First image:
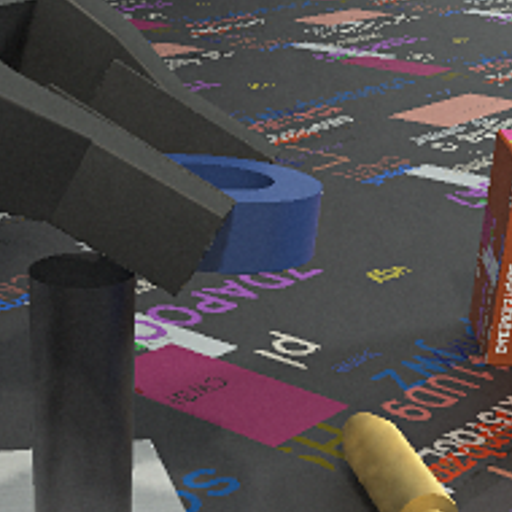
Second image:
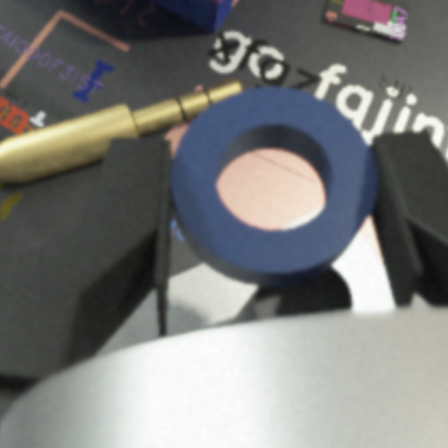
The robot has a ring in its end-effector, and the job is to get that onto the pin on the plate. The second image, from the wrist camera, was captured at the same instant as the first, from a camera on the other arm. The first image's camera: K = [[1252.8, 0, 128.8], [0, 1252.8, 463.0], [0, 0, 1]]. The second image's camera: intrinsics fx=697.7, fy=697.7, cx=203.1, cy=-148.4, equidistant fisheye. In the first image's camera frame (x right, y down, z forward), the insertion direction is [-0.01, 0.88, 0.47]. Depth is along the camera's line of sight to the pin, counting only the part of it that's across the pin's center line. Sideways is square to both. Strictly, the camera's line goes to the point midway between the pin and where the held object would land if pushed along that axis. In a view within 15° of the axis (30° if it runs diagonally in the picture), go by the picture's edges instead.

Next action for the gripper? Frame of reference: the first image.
Tilt the ring's back end 3° left and 3° closer to the camera, pivoting on its leading end. Shift the ring 18.1 mm left and 1.3 mm closer to the camera. Then slide it straight on.
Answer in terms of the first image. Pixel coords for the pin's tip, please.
(82, 270)
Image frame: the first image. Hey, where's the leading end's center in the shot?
(207, 244)
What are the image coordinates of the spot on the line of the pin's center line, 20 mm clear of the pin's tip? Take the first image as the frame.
(81, 131)
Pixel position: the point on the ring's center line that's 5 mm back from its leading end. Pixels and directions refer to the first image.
(210, 210)
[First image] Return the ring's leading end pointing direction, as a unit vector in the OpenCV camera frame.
[-0.07, 0.91, 0.42]
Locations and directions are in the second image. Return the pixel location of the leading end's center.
(269, 197)
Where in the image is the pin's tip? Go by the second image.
(305, 303)
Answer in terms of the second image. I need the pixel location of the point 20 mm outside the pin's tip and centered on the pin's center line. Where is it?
(334, 277)
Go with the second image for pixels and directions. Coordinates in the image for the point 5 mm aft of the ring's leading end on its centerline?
(272, 186)
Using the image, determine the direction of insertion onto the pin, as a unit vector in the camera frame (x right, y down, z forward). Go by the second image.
[-0.07, 0.72, 0.69]
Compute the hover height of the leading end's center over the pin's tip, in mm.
3.8 mm
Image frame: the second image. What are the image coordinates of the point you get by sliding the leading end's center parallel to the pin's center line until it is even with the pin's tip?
(266, 204)
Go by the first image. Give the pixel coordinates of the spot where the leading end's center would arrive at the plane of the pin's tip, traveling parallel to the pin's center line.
(205, 269)
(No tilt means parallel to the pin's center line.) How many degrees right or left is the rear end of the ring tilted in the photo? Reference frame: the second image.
4° left.
